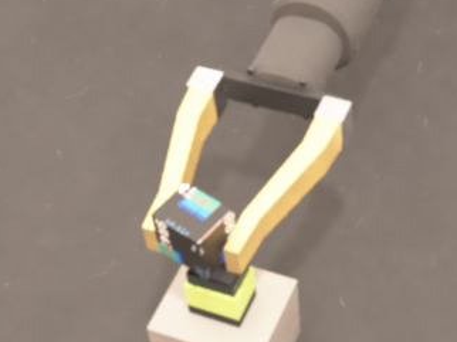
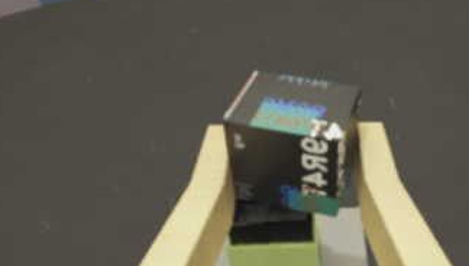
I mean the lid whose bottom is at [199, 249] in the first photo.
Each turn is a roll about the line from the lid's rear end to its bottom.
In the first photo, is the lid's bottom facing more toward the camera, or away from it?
Away
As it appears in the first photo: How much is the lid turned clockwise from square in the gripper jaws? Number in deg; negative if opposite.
17.1
